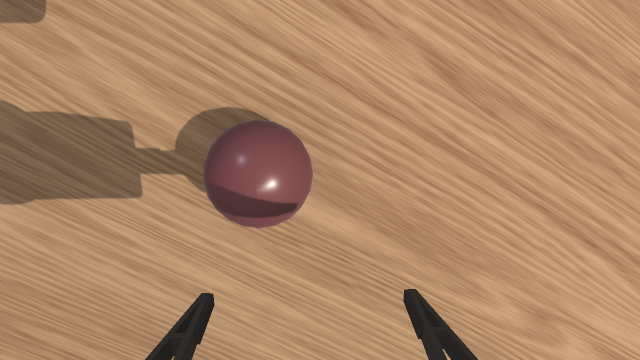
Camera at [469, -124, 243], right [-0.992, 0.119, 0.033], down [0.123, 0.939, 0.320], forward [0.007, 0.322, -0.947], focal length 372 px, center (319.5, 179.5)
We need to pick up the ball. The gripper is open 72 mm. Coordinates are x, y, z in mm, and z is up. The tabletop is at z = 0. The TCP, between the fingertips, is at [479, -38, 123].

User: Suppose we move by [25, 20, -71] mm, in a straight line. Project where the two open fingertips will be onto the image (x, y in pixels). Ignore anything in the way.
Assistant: [206, 255] and [331, 253]

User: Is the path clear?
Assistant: Yes

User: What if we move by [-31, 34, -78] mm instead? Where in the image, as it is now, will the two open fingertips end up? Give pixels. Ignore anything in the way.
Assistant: [307, 258] and [425, 256]

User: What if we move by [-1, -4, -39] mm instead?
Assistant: [234, 240] and [385, 238]

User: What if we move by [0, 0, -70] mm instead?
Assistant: [243, 220] and [372, 218]

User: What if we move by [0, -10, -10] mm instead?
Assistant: [214, 261] and [396, 258]

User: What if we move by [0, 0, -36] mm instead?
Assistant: [232, 251] and [385, 248]

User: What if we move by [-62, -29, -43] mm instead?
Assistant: [356, 172] and [510, 170]

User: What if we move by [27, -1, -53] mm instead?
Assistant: [185, 238] and [326, 236]

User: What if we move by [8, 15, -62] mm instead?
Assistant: [232, 253] and [363, 251]
